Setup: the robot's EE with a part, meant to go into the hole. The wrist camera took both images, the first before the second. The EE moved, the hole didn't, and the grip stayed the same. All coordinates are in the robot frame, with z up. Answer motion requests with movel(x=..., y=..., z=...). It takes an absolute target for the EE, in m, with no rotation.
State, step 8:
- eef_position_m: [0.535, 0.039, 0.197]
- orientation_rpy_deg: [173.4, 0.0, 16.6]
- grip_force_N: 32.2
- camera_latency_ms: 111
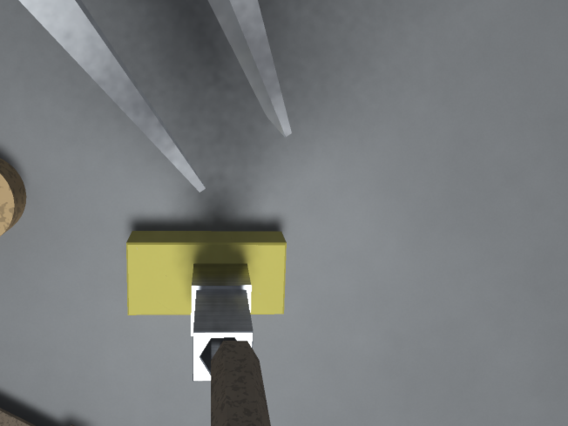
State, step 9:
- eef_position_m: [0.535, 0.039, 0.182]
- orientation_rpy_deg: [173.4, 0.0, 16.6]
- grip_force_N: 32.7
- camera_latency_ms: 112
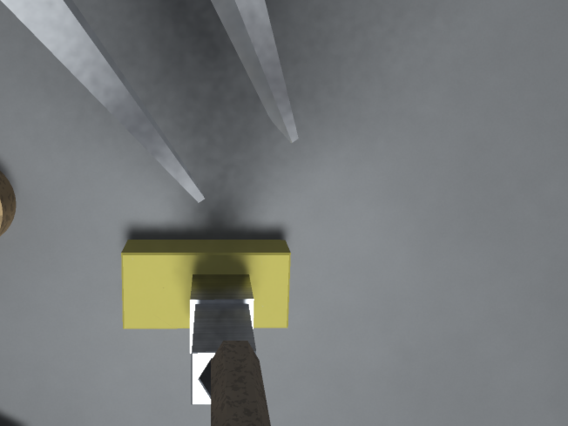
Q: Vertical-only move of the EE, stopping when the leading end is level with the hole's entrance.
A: movel(x=0.535, y=0.039, z=0.176)

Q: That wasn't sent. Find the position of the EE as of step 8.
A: [0.535, 0.039, 0.197]

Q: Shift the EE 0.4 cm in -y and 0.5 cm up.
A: movel(x=0.535, y=0.035, z=0.187)

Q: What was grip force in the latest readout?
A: 32.7 N
